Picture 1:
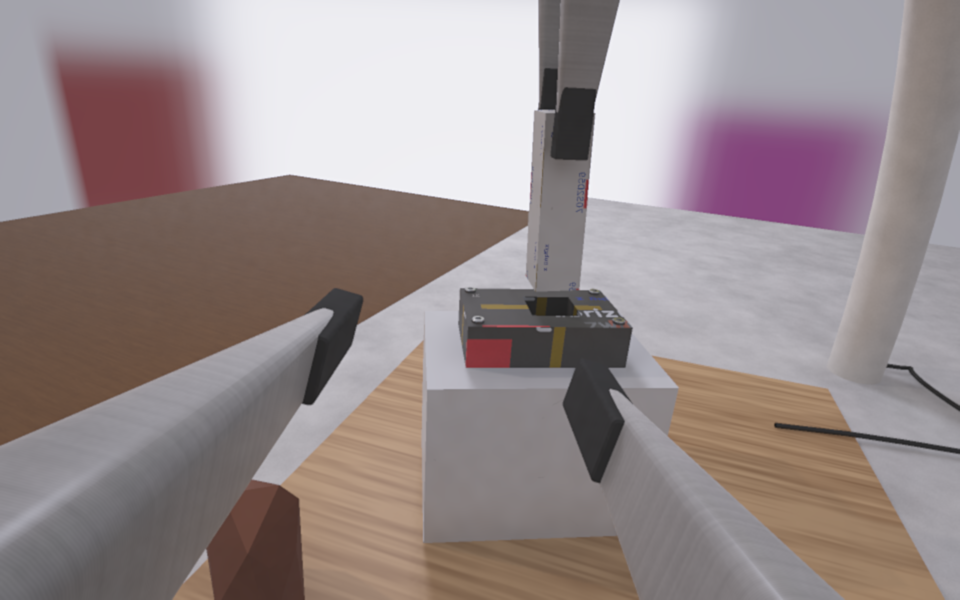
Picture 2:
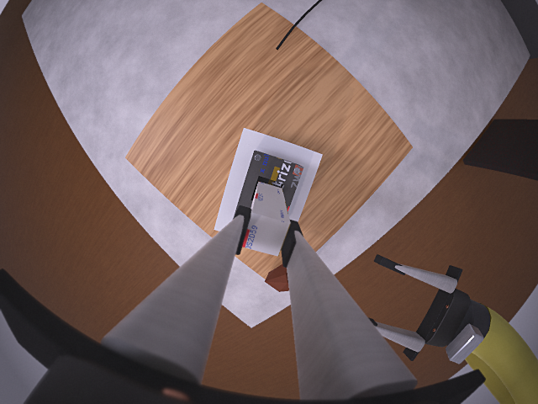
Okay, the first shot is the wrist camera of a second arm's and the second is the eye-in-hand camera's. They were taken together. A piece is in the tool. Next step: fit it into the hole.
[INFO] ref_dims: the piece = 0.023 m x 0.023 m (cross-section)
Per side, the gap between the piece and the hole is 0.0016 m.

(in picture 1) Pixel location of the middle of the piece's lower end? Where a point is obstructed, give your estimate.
(551,282)

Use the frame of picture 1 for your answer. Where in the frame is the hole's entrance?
(551,306)

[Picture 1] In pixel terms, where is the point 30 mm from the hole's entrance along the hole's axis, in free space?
(557,252)

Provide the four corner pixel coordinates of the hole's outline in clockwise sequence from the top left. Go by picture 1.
(522,296), (568,297), (581,316), (532,315)

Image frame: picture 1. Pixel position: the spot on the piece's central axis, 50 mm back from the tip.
(558,187)

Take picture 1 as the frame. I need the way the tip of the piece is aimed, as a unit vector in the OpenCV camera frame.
[-0.01, 0.92, 0.39]

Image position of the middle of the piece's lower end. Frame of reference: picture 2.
(266,196)

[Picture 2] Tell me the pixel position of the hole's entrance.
(267,192)

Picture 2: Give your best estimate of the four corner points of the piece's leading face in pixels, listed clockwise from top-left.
(258,181), (282,188), (274,210), (251,204)

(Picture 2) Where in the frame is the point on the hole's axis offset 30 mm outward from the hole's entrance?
(267,199)

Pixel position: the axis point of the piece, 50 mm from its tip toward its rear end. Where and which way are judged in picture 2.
(266,214)

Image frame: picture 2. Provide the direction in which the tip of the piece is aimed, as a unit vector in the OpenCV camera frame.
[0.00, -0.29, 0.96]

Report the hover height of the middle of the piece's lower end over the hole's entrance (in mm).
13.4 mm

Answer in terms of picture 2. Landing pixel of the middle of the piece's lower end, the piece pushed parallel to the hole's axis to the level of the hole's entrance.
(266,193)

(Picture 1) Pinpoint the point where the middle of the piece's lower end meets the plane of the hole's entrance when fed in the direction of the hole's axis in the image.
(548,306)

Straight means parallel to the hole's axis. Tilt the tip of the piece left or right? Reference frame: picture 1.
Left

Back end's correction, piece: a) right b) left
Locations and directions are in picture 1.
a

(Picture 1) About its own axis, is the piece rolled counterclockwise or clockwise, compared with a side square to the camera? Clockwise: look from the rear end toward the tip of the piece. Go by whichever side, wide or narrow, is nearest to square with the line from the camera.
Counterclockwise

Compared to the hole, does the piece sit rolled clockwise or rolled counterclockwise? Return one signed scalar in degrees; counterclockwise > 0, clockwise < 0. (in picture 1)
1

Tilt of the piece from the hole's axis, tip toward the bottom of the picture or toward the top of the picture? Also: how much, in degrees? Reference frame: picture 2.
Up, 3°
